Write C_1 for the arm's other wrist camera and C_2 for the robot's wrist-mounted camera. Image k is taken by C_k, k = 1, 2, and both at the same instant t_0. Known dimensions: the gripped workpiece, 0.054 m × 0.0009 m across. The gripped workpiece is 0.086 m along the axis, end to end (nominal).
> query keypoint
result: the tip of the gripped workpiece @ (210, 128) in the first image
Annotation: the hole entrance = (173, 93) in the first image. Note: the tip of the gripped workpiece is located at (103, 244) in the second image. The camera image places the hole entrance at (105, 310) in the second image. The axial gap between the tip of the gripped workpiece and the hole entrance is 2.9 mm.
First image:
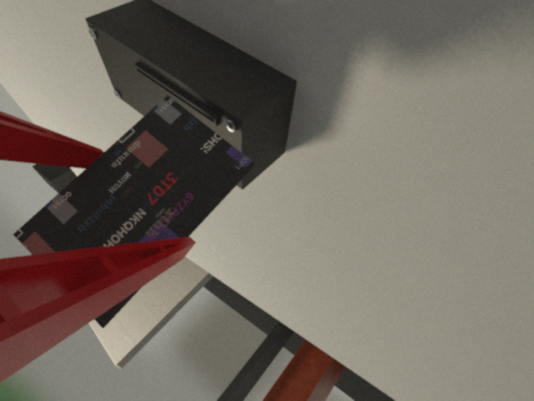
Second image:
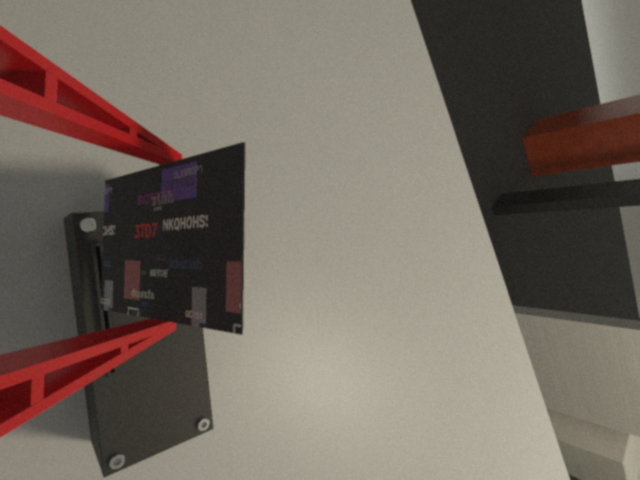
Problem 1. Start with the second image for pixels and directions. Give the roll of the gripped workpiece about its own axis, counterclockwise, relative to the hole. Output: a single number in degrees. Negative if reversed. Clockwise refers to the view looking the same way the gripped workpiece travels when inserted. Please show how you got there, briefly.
Across its tip, its midline runs from (101, 305) to (105, 183)
Matched to the hole, that would run from (110, 304) to (96, 182)
So it's rolled about 8° clockwise
So: -8
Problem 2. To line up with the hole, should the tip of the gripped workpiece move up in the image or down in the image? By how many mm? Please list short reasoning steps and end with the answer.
Tip at (103, 244), hole at (105, 310)
Gap along the axis ≈ 2.9 mm
Pushed straight in, it lands at (102, 244)
Its miss has a component of 65.9 px up in the image
Scale that way ≈ 2.35 px/mm
Offset = 65.9 / 2.35 = 28.0 mm
So: 28.0 mm down
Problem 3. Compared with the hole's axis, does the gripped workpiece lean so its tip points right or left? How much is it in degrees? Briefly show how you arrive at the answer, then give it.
Tip at (103, 244)
50 mm back along its center line: (171, 240)
If it were straight, that would be at (131, 243)
The difference has a component of 41.2 px right
At about 3.27 px/mm, that's 41.2 / 3.27 = 12.6 mm
Its tail end leans asin(12.6 / 50) = 15° that way, so its tip points left
So: 15 deg left
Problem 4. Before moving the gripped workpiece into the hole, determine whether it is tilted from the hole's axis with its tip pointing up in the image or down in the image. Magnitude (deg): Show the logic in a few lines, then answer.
Tip at (103, 244)
50 mm back along its center line: (171, 240)
If it were straight, that would be at (131, 243)
The difference has a component of 3.1 px up in the image
At about 3.07 px/mm, that's 3.1 / 3.07 = 1.0 mm
Its tail end leans asin(1.0 / 50) = 1° that way, so its tip points down in the image
So: 1 deg down
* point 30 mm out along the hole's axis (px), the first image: (118, 125)
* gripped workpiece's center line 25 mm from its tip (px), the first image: (170, 167)
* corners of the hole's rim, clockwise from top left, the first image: (137, 68), (212, 119), (213, 122), (138, 71)
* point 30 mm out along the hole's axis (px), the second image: (119, 321)
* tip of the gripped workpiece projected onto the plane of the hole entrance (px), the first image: (214, 125)
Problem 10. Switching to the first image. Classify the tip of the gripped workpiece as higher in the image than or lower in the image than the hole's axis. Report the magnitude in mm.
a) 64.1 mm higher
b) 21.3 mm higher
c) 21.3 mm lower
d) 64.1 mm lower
c
